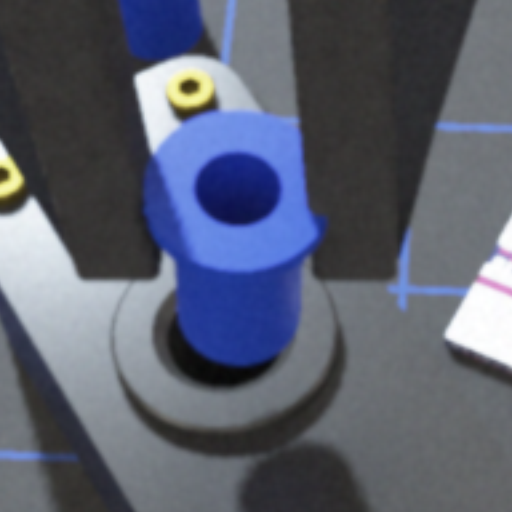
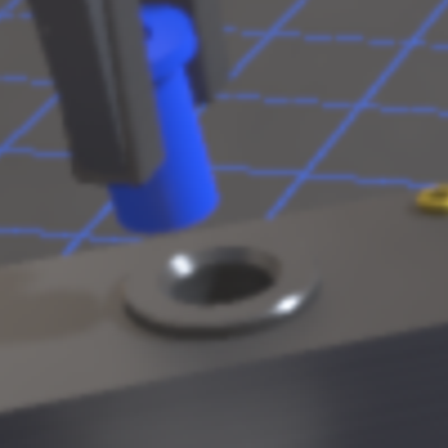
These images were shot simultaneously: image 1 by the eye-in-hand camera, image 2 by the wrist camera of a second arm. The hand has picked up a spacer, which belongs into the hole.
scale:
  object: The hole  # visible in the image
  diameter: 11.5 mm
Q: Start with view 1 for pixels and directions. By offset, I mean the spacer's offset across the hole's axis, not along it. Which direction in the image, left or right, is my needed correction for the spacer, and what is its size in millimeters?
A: Left, 1.7 mm
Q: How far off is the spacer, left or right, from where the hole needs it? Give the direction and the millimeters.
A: 1.7 mm right
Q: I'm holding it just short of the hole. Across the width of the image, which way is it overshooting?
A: To the right.
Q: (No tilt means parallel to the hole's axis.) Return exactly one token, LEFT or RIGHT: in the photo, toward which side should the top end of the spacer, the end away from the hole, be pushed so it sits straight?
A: LEFT
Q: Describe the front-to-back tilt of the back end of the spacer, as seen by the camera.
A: Leaning toward the camera
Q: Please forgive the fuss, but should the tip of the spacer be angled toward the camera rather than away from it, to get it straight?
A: Yes
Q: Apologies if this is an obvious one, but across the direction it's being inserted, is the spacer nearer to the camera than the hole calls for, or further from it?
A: nearer
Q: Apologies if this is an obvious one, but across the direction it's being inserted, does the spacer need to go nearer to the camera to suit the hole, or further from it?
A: further
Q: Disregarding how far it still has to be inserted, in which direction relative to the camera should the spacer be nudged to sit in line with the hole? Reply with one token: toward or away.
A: away
